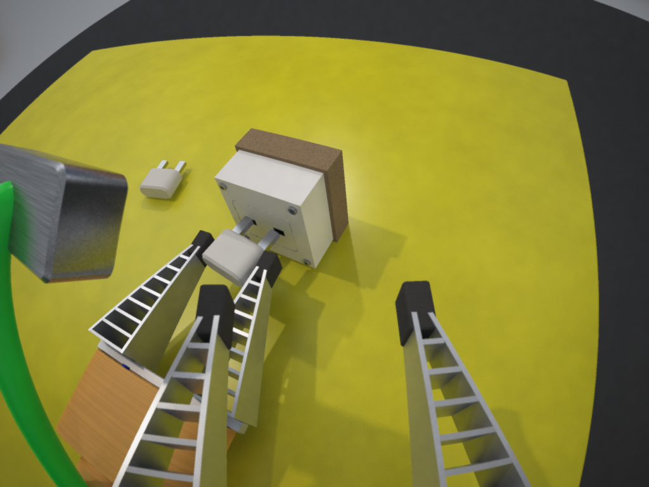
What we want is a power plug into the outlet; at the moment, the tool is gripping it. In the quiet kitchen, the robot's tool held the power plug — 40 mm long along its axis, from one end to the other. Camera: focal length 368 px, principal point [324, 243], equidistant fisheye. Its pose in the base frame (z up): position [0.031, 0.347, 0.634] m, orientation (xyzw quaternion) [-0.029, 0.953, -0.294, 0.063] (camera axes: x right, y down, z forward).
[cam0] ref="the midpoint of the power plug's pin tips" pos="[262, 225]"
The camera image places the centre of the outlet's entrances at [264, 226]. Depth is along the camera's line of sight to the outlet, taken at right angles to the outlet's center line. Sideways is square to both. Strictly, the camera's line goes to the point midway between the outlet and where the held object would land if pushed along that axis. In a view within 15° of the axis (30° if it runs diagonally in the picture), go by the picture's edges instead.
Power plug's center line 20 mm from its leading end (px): [242, 248]
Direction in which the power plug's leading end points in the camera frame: [0.55, -0.71, 0.43]
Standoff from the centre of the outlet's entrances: 1.6 mm
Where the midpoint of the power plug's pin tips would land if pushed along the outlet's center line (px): [263, 223]
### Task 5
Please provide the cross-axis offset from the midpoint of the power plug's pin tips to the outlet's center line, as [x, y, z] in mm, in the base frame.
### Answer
[0.0, 0.0, -2.7]
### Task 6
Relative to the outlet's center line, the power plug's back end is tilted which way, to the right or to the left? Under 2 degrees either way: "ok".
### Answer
Left
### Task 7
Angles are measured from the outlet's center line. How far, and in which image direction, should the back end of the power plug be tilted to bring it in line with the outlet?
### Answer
5° to the right
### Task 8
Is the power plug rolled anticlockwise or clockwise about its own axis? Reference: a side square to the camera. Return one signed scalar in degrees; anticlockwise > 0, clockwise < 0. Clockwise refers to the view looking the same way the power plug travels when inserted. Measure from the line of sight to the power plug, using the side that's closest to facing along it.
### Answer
+35
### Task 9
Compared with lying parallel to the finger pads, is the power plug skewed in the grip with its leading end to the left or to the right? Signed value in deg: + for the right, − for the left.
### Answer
+11
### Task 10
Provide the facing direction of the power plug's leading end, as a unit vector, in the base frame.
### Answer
[-0.48, -0.88, -0.01]
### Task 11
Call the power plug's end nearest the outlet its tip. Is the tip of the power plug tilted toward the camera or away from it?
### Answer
toward
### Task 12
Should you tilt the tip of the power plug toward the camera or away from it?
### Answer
away
